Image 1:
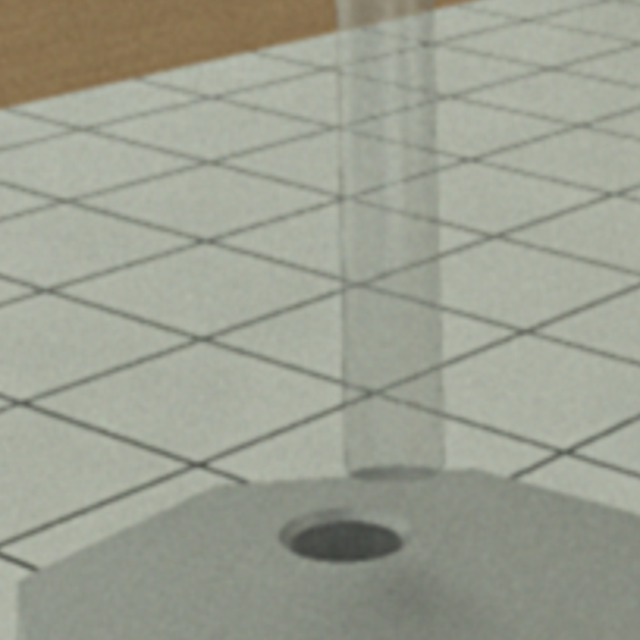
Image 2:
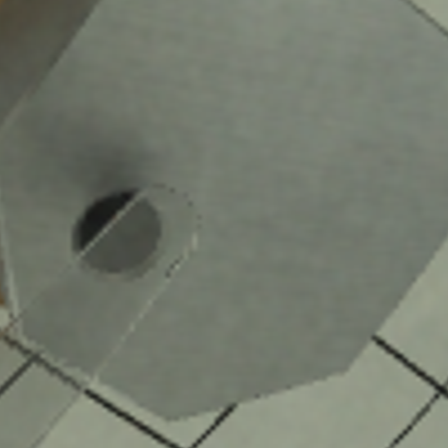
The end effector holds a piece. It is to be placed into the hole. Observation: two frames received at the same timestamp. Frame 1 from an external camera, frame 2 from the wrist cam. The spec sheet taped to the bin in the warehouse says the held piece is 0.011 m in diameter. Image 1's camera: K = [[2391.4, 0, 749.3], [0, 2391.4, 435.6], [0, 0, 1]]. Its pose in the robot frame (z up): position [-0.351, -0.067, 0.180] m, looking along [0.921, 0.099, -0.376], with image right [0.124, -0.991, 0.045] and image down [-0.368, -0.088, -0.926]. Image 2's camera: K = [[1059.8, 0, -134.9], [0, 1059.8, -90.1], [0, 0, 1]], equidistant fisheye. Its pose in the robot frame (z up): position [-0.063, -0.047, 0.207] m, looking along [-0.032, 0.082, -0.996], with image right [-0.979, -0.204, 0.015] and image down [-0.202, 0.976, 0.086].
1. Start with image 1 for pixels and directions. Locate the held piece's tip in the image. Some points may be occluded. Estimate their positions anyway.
(394, 473)
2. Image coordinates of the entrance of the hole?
(346, 534)
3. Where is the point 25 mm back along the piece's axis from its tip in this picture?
(390, 254)
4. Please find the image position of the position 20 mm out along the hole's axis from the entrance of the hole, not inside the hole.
(342, 367)
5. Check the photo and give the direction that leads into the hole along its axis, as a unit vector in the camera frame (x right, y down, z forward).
[-0.04, 0.93, 0.38]
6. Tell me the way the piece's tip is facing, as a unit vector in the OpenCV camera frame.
[0.05, 0.98, -0.20]
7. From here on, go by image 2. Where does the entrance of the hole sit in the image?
(121, 236)
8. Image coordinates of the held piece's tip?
(164, 221)
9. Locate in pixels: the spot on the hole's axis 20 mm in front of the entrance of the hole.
(159, 294)
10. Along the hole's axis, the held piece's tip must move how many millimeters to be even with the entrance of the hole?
8.9 mm
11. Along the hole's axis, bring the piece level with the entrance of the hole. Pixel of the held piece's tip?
(147, 199)
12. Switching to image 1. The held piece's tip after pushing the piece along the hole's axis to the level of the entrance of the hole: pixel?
(395, 547)
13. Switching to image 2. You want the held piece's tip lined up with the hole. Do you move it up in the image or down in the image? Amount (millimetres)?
down, 5.7 mm
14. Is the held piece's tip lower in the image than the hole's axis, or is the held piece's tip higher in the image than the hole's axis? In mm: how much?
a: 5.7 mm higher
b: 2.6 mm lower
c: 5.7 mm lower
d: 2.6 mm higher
a
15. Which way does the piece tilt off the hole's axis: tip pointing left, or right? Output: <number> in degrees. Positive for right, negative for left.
34
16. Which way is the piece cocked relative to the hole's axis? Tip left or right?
right
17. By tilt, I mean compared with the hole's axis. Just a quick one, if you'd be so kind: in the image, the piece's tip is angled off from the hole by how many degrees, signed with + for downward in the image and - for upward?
-2°
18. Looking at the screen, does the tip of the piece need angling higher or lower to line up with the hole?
Lower
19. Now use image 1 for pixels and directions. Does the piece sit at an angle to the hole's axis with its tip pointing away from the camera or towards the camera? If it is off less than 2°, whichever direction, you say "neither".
towards
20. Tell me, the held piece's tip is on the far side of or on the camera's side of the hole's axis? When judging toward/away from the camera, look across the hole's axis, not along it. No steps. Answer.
camera's side
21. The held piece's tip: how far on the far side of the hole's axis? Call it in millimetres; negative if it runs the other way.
-3.8
